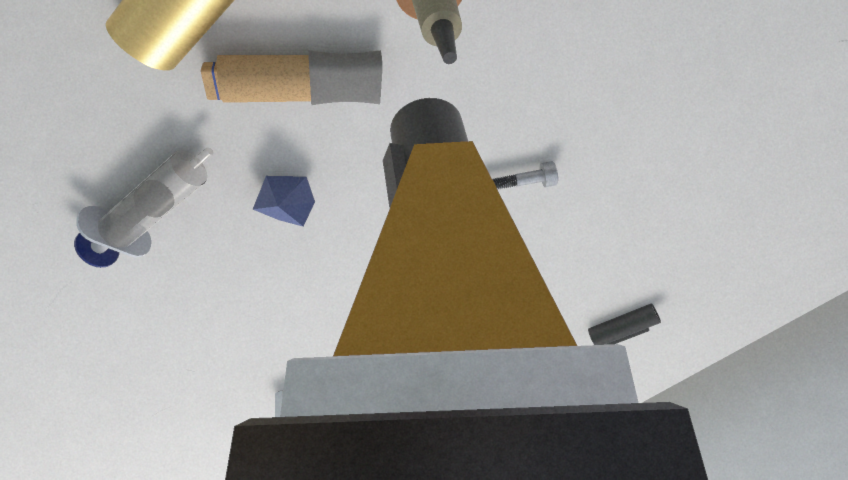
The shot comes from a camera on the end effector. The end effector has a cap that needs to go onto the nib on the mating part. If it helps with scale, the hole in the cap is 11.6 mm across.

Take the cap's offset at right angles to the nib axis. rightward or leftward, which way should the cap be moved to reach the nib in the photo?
rightward
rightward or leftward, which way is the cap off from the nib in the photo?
leftward
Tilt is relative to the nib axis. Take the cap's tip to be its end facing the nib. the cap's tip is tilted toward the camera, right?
no
